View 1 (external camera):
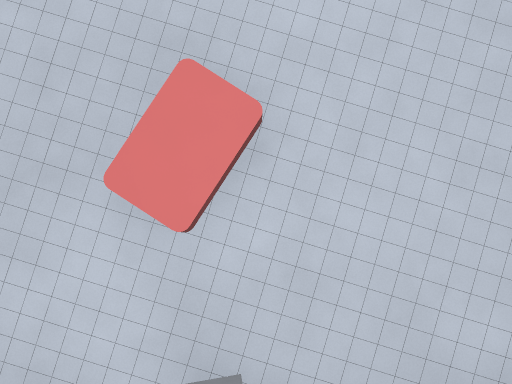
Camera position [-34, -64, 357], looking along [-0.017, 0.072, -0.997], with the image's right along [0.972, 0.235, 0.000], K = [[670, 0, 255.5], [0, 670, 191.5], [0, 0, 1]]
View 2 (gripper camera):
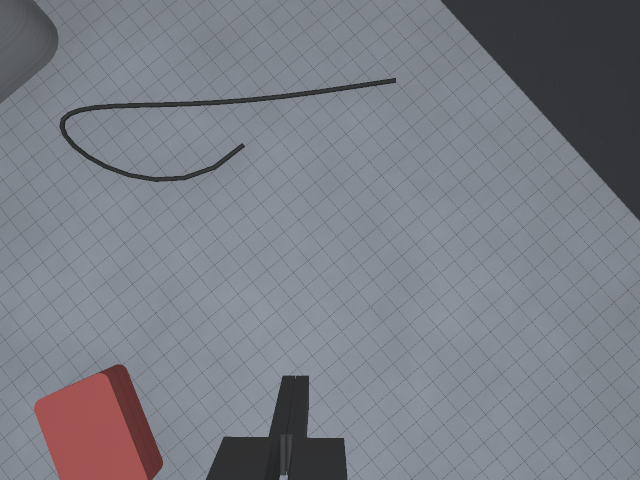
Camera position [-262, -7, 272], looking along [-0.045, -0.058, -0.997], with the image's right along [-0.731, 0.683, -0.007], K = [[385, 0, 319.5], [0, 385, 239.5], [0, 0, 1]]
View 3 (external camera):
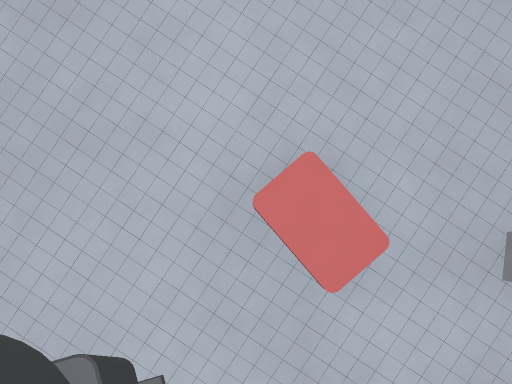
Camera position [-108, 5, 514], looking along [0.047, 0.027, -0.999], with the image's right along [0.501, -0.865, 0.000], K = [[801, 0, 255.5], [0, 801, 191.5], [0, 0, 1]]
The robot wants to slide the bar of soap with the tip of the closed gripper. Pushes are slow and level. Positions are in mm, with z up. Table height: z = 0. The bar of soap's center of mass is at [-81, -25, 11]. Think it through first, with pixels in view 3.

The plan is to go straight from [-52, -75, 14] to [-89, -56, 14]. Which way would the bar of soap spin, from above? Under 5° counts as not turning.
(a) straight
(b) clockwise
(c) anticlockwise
Center of mass: [319, 222]
Path: [412, 222] to [355, 258]
Looking along the push, its line passes 31 mm left of the center of mass.
Pushing on the left turns it clockwise.
Answer: b
